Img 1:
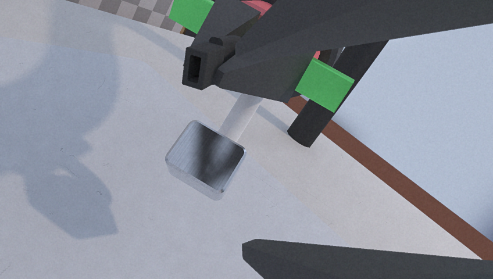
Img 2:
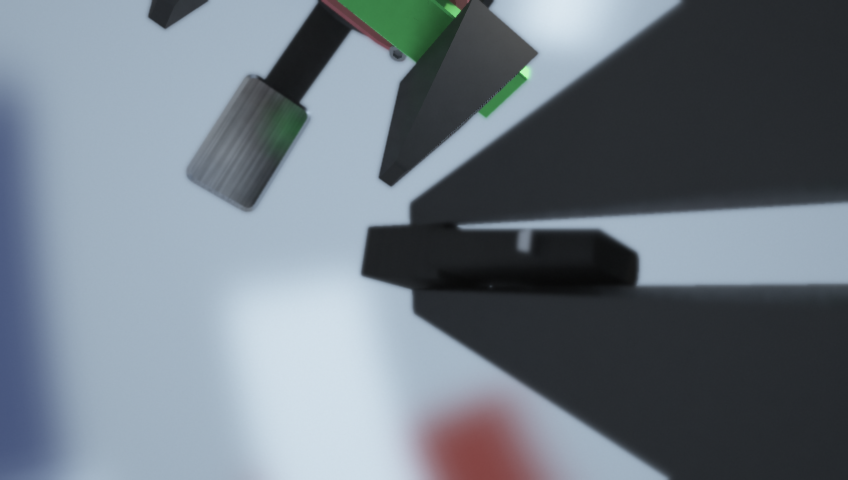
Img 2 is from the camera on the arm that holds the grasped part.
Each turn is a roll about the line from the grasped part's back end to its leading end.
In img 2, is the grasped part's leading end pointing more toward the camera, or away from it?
away

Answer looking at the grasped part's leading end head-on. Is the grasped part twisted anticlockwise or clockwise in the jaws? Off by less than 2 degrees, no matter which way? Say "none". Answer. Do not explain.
anticlockwise

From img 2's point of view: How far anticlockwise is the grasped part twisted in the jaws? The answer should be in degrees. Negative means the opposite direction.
-14
